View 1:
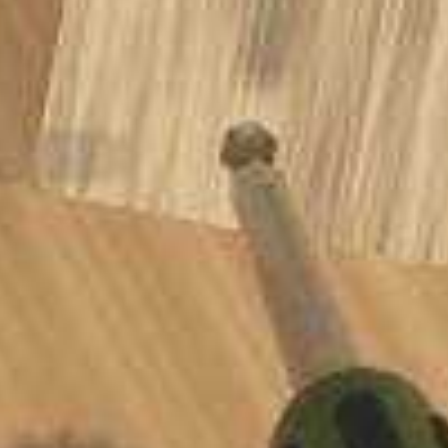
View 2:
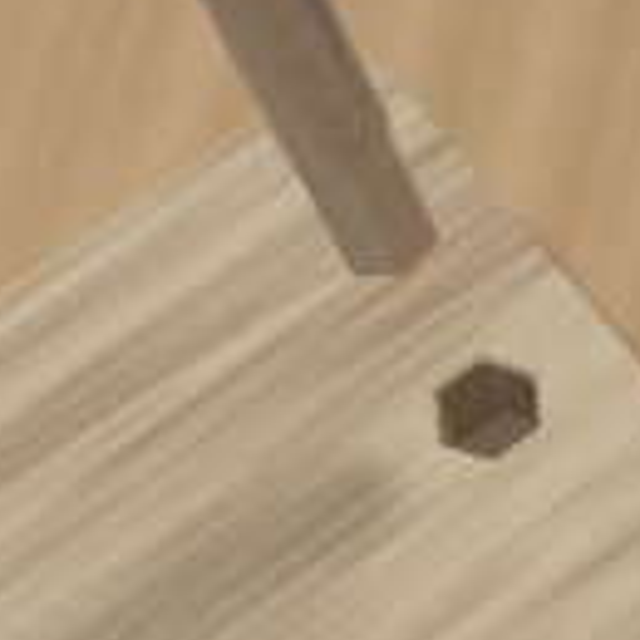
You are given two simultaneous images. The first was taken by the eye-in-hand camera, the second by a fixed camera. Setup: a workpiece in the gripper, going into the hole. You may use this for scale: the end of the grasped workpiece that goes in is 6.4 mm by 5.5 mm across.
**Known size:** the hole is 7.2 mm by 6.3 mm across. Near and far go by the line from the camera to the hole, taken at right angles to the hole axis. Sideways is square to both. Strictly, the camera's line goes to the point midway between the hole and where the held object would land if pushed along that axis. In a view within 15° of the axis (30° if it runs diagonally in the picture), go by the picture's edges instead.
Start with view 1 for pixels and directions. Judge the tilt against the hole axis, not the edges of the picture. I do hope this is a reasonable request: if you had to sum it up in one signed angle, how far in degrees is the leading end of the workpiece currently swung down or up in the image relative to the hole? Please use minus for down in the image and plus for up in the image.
+2°
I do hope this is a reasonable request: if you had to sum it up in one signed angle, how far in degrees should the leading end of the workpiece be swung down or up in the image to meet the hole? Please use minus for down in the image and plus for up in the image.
-2°
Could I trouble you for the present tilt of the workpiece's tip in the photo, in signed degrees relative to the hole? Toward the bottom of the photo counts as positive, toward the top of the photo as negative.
-2°
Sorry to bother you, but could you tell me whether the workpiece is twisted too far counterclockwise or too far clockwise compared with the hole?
Counterclockwise
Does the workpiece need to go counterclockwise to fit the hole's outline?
No
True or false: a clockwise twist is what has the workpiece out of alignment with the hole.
False
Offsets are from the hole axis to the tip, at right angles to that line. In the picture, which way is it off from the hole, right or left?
right
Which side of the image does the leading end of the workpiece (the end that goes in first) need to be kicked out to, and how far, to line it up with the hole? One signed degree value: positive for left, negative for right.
-12°
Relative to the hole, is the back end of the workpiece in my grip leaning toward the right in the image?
Yes
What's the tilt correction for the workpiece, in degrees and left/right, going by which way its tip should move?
12° right
